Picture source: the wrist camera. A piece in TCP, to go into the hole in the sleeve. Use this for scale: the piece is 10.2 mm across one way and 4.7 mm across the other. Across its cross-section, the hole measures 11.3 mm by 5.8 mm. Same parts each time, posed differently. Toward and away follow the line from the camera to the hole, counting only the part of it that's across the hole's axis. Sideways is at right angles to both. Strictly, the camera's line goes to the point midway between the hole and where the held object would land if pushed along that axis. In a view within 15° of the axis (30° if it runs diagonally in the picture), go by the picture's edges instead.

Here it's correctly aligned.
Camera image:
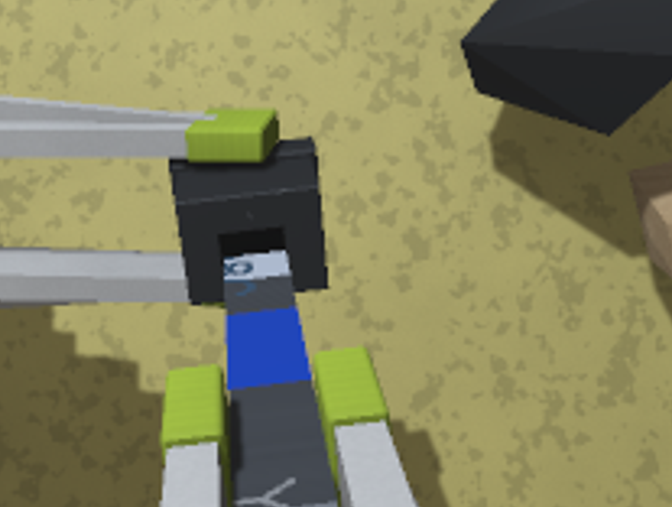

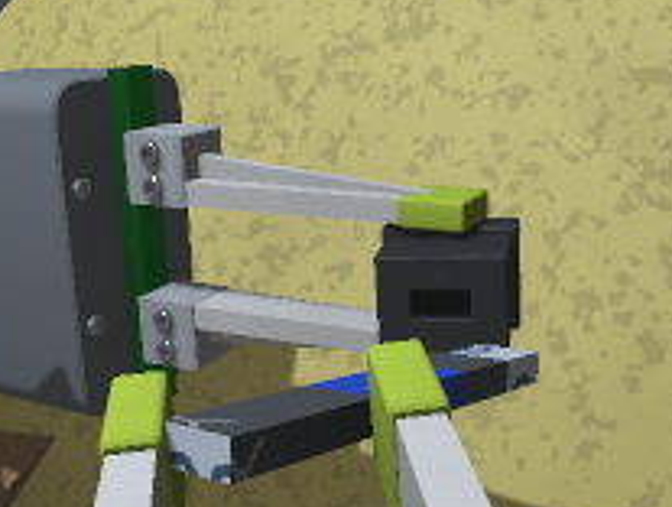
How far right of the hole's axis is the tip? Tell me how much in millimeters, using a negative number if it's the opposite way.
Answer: 13.1
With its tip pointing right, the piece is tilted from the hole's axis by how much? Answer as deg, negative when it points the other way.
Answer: 27
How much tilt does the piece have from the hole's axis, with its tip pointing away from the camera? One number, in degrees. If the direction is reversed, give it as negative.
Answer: 5
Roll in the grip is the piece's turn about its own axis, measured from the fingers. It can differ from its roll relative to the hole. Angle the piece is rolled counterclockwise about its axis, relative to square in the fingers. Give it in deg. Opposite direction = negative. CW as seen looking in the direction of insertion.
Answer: -10
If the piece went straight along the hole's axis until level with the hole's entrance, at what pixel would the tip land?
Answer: x=514, y=303
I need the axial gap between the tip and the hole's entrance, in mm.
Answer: 31.1 mm

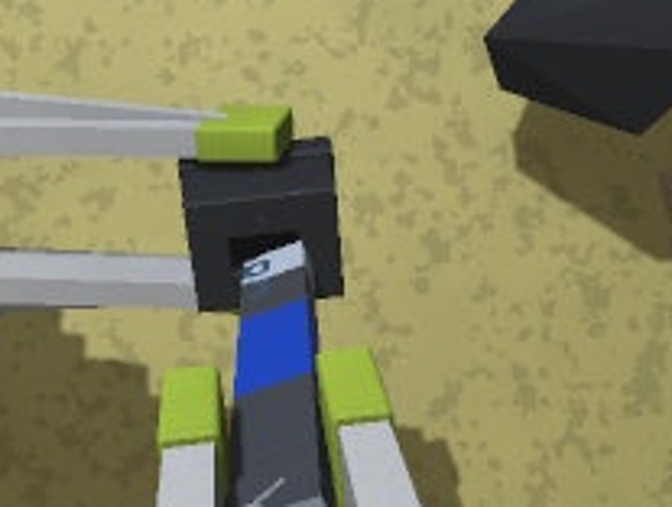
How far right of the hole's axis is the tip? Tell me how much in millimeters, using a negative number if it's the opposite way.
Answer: 1.8
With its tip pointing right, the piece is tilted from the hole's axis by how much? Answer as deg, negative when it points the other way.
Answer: 3
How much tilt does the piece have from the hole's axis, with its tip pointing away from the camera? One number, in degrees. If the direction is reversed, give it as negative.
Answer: 0
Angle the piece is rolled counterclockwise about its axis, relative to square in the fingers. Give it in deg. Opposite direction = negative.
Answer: 16
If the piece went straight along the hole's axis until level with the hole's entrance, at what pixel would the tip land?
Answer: x=277, y=260
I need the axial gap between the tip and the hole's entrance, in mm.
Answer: 1.2 mm

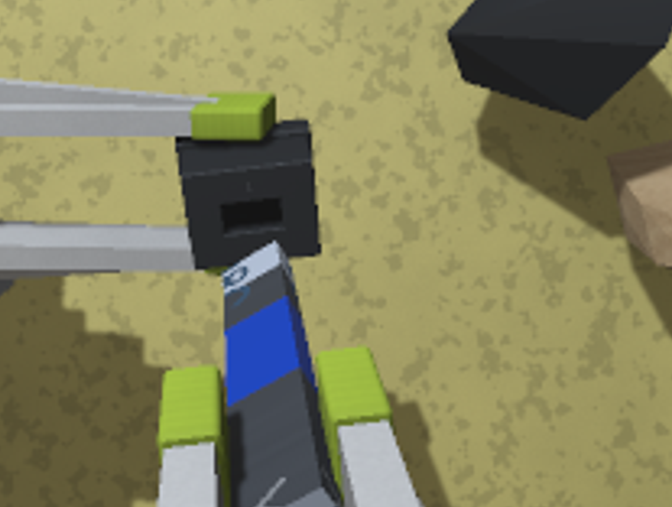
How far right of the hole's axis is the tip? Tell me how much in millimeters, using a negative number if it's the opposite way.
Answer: -0.4
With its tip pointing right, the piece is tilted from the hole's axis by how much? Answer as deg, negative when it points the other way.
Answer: 0
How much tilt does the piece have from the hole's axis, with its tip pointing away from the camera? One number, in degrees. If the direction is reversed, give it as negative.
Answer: 0
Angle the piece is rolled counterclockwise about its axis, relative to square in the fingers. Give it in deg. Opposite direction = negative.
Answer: 25
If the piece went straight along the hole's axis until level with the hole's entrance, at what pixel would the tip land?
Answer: x=250, y=215
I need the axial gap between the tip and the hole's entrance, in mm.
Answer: 26.2 mm

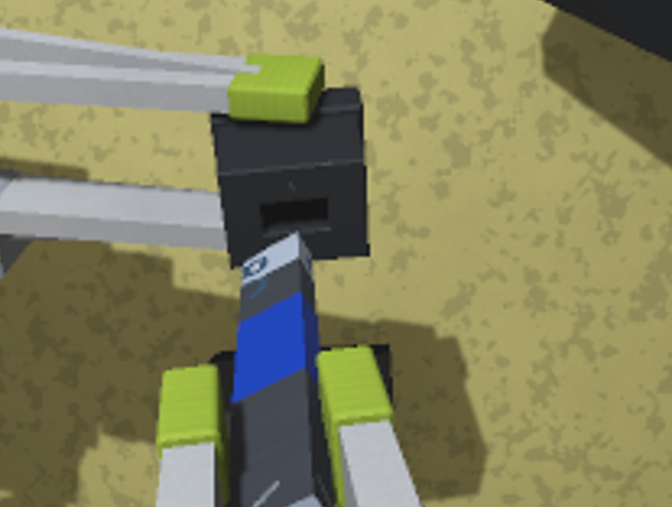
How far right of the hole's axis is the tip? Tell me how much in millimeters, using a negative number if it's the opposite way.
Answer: -3.5
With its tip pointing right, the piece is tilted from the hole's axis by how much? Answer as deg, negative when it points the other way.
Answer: 1
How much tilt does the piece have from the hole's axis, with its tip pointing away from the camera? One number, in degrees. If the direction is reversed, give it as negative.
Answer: 10
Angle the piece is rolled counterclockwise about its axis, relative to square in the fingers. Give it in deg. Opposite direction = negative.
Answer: 24
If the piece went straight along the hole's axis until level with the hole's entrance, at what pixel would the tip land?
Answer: x=275, y=226
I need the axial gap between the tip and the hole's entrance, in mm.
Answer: 10.0 mm

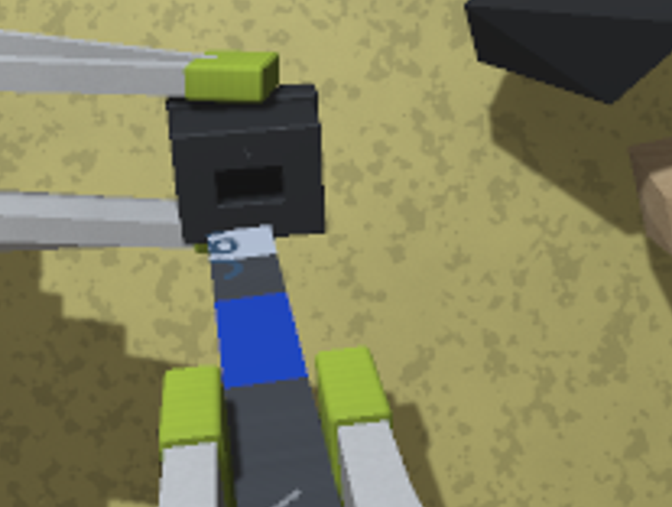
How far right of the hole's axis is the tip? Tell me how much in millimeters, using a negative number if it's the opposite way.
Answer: -2.7
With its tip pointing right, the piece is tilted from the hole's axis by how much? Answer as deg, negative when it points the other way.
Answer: -2
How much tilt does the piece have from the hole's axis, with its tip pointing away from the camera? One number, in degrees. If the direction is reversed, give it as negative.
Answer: -6
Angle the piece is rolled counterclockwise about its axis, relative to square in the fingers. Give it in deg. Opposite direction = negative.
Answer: 0
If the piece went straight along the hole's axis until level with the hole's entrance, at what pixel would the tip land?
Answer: x=238, y=222
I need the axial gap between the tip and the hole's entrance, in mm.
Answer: 10.0 mm

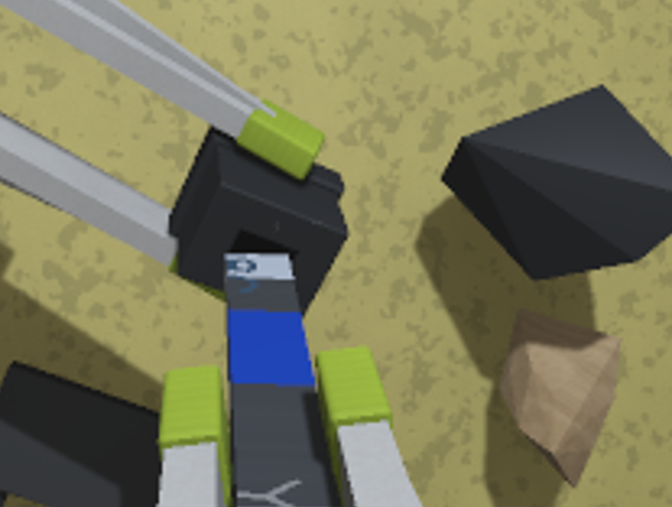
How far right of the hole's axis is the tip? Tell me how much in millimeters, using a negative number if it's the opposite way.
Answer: -1.5
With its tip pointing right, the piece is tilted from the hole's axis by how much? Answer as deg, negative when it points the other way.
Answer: 0
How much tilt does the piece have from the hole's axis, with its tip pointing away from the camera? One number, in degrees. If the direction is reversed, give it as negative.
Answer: 6
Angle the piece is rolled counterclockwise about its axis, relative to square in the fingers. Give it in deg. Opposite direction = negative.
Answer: -10
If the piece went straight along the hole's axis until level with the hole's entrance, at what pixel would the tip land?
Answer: x=252, y=237
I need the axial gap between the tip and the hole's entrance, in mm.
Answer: 11.3 mm

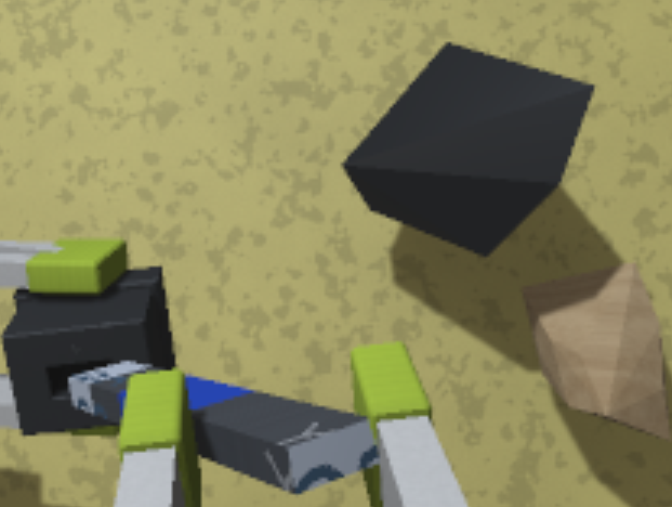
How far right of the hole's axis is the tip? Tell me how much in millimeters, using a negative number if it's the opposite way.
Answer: 3.1
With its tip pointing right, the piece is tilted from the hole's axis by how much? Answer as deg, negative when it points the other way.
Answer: -20
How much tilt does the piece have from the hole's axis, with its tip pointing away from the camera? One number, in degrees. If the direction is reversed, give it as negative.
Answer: 25
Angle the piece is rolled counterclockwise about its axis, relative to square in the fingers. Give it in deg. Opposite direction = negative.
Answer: 3
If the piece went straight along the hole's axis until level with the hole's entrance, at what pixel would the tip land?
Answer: x=109, y=353
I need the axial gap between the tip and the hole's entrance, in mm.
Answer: 12.7 mm
